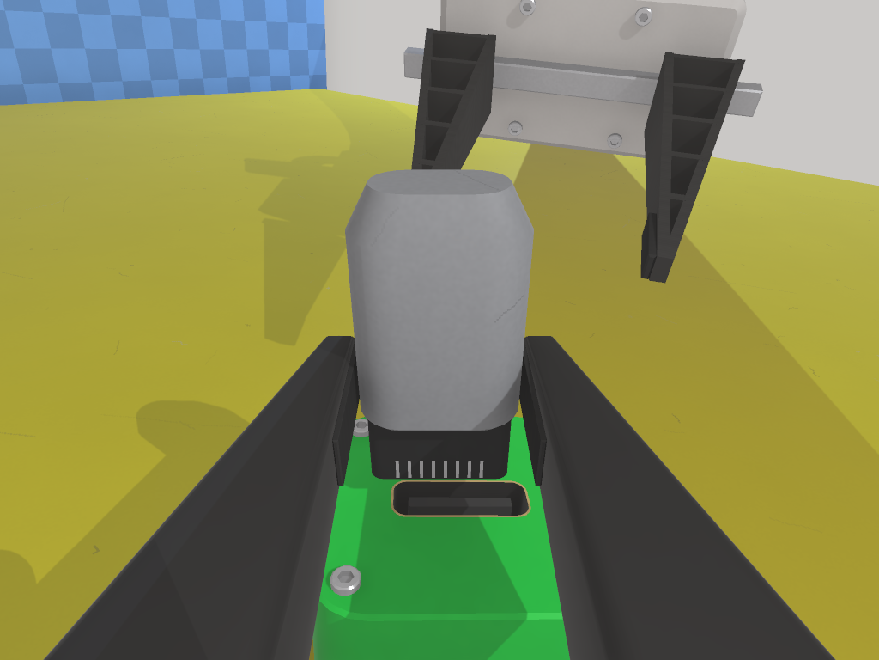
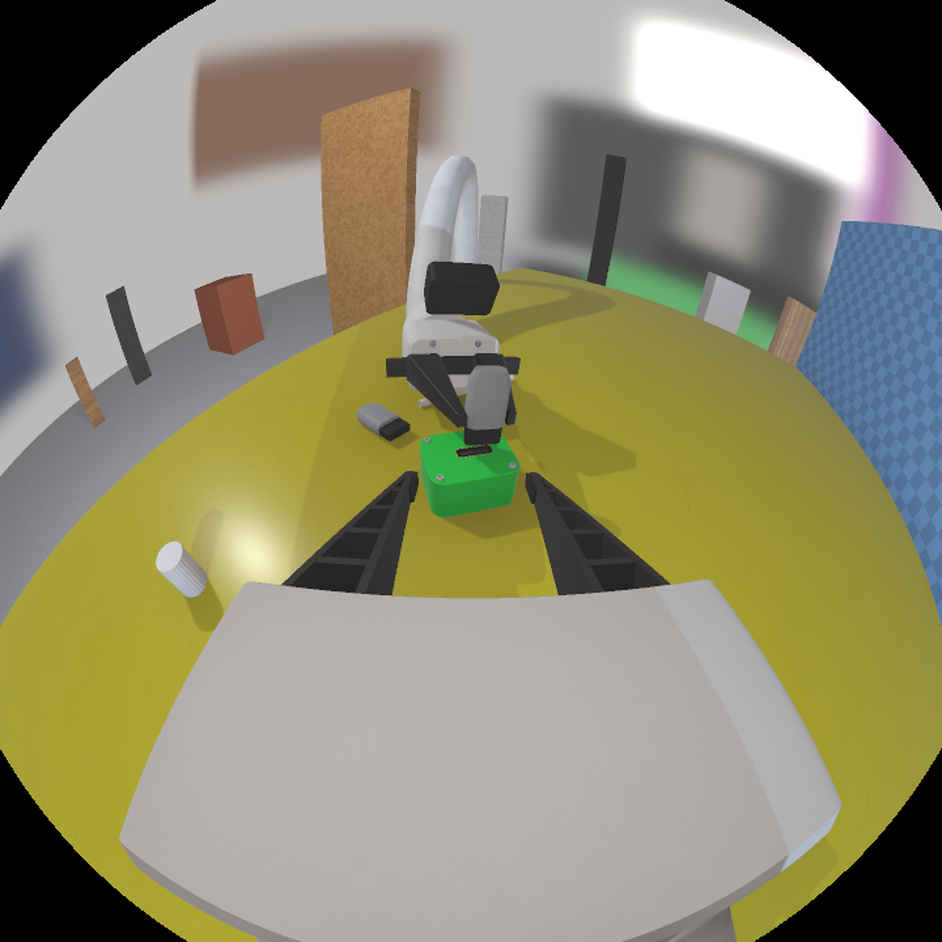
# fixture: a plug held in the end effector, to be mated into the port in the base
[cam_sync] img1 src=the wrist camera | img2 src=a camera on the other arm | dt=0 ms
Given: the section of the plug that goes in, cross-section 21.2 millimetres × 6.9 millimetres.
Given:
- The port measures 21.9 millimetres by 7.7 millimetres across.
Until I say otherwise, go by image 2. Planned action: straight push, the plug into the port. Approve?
Not yet. Tilt the plug's top 5° closer to the camera, pivoting on its lower end. Roll it 3° counterclockwise, as seen from its top. Shift the plug 3.7 mm left and 1.0 mm closer to the camera. Then guide it straight in.
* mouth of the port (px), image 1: (460, 498)
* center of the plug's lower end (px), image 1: (439, 463)
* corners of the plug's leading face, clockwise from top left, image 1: (374, 448), (504, 448), (508, 480), (370, 480)
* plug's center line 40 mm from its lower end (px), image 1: (439, 225)
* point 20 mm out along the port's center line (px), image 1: (470, 396)
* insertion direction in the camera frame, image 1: [-0.05, 0.89, 0.46]
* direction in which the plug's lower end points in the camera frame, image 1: [0.00, 0.85, 0.52]
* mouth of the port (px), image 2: (474, 451)
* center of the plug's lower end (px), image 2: (481, 441)
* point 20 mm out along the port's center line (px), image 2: (476, 423)
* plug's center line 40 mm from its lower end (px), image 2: (490, 378)
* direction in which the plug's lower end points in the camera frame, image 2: [-0.09, 0.77, 0.64]
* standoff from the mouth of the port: 6.7 mm
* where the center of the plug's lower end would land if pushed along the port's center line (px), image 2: (480, 450)
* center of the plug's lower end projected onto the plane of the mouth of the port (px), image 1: (437, 496)

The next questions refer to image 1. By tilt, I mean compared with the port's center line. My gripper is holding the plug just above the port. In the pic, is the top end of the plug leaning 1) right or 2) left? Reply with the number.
2

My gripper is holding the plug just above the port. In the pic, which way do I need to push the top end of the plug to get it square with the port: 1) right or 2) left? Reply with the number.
1
